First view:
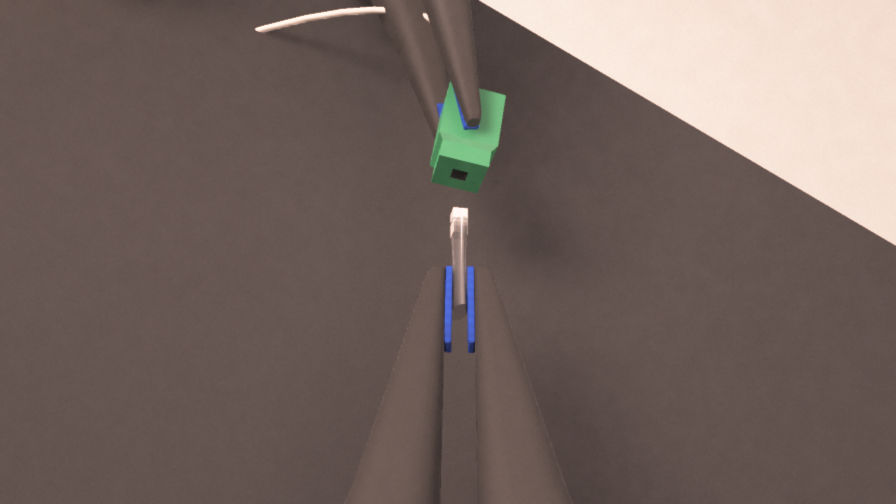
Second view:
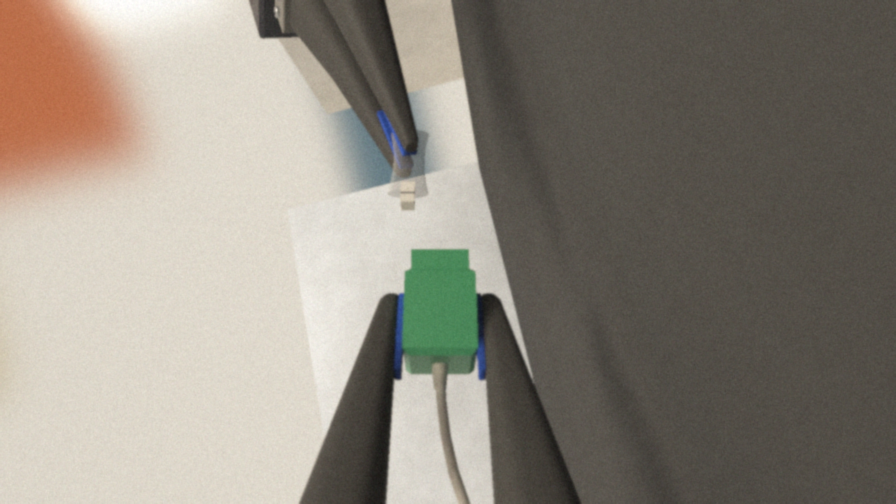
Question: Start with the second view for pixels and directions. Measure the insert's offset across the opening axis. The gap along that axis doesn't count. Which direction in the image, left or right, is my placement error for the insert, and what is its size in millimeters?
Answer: Left, 9.4 mm
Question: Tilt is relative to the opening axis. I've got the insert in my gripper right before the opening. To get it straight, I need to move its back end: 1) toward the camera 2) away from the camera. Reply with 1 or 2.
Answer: 1
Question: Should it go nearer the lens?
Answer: Yes
